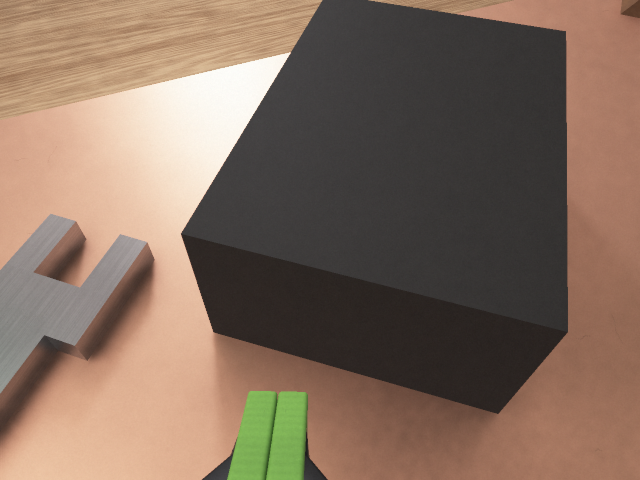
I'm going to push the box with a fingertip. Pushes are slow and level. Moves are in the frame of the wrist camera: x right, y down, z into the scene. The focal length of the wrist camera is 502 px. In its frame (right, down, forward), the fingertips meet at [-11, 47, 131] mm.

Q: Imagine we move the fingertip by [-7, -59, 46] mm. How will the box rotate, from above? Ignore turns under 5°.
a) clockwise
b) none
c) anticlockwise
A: a
